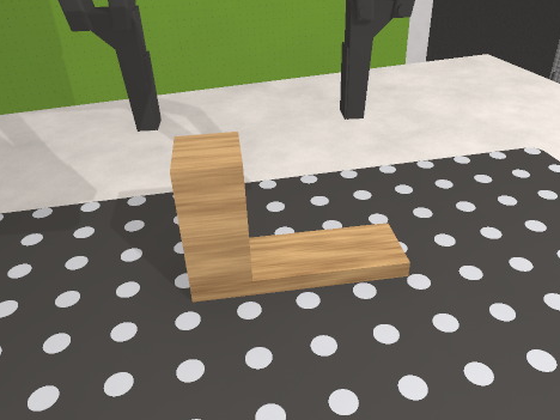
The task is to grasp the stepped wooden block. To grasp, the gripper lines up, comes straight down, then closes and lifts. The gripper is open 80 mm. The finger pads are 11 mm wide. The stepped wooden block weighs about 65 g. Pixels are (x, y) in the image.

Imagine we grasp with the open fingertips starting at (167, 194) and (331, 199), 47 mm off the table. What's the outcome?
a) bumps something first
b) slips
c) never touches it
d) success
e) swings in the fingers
d
